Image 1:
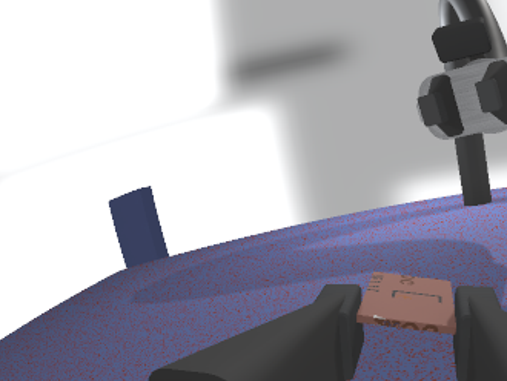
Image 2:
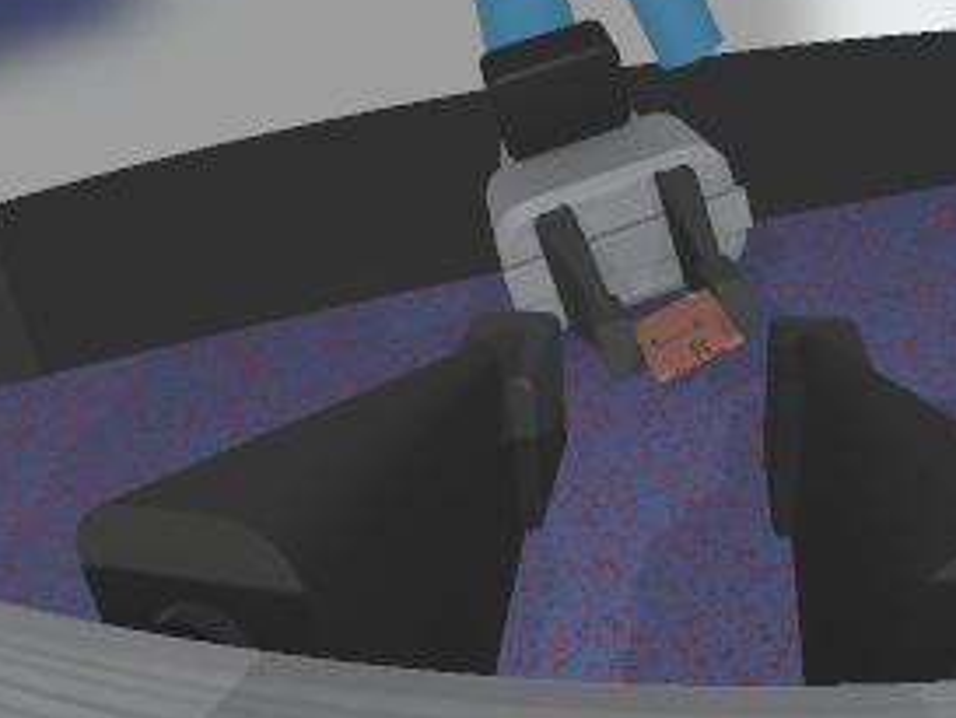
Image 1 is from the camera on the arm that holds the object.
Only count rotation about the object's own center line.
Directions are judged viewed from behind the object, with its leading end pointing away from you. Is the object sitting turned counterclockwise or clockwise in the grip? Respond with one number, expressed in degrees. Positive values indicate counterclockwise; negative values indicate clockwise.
-6.7

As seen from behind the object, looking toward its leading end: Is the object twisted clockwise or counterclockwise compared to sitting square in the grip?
Clockwise

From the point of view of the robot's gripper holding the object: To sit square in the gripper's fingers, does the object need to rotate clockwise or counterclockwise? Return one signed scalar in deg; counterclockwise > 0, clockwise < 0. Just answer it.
+6.7
